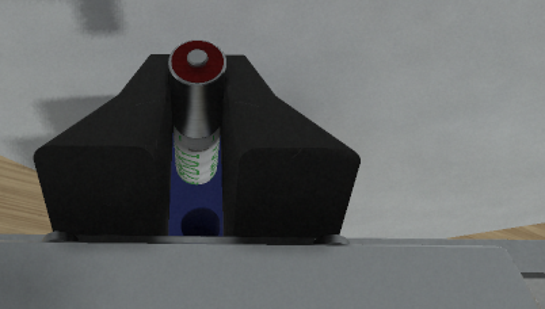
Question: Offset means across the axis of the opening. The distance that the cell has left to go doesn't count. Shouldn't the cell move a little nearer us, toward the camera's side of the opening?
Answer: Yes
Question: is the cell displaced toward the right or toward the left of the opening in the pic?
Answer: toward the left
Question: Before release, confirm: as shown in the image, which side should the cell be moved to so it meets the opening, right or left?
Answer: Right
